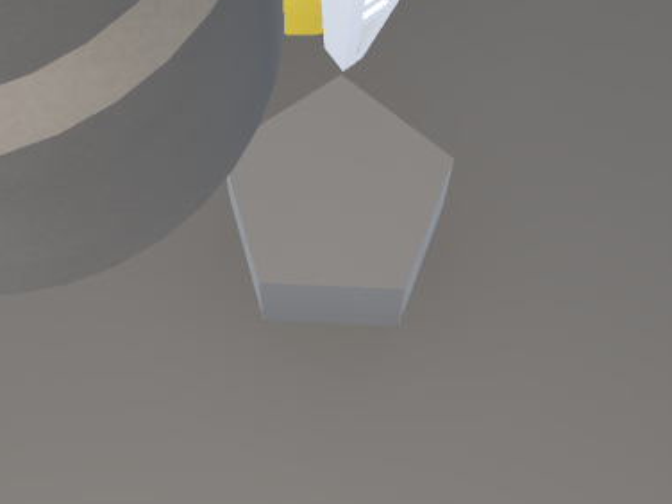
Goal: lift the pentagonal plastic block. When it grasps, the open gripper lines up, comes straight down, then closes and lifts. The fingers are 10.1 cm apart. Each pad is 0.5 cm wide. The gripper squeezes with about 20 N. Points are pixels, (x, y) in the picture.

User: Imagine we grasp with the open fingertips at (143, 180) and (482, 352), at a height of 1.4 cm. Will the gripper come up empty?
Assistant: No
